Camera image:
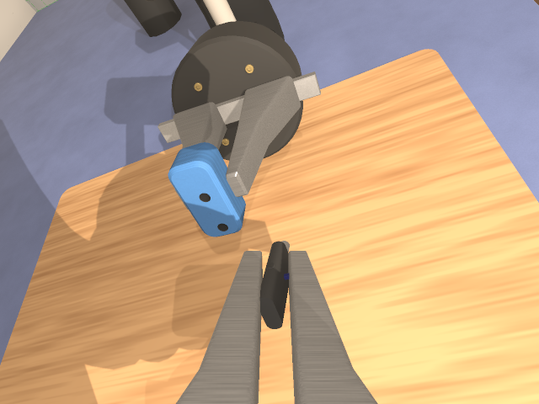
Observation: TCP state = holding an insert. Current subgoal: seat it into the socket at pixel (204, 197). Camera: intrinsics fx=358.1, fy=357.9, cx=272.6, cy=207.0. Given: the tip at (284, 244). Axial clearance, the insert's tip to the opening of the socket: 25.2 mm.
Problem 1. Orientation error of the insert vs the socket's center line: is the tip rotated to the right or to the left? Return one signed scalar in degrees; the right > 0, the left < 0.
8
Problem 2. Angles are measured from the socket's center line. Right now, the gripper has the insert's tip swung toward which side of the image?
Right
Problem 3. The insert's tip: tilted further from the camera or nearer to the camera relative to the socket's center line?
Further
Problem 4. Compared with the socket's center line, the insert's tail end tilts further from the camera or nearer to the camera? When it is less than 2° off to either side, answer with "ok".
Nearer
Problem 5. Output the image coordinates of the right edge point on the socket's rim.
(210, 198)
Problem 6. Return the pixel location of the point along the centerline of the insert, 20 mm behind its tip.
(276, 280)
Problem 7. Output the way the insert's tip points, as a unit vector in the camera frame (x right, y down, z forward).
[0.15, -0.47, 0.87]
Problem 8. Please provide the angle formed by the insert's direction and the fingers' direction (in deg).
9
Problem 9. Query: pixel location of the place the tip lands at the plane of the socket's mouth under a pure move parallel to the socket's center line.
(286, 201)
